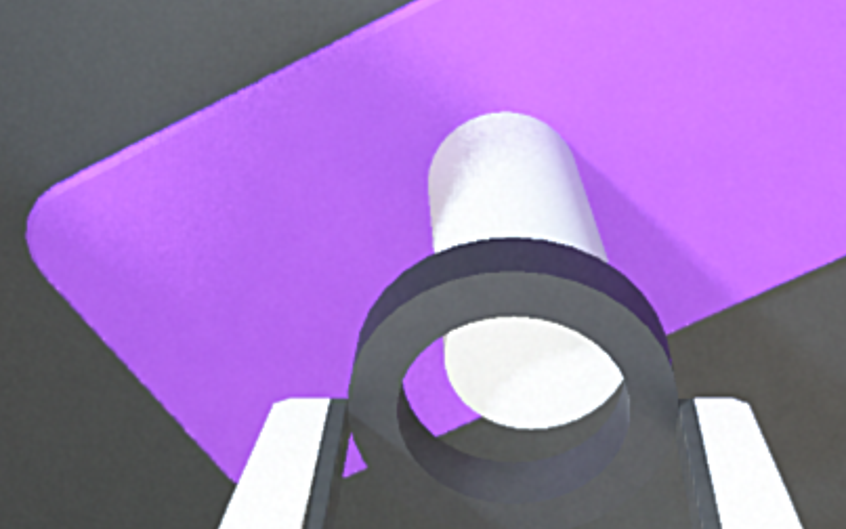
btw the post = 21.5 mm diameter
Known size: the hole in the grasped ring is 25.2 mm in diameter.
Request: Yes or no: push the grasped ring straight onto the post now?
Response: No. Swing the grasped ring's rear end 6 deg to the right, pivoting on its leading end. Move the grasped ring 3.4 mm to the right. Then push it straight on.
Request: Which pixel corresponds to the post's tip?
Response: (539, 353)
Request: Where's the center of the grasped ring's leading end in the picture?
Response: (514, 376)
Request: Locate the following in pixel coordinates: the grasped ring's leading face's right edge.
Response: (669, 355)
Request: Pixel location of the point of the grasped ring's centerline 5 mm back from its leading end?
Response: (514, 403)
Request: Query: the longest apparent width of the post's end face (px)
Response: 188
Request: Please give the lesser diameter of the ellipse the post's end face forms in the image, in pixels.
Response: 154
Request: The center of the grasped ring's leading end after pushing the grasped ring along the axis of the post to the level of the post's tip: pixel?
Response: (512, 367)
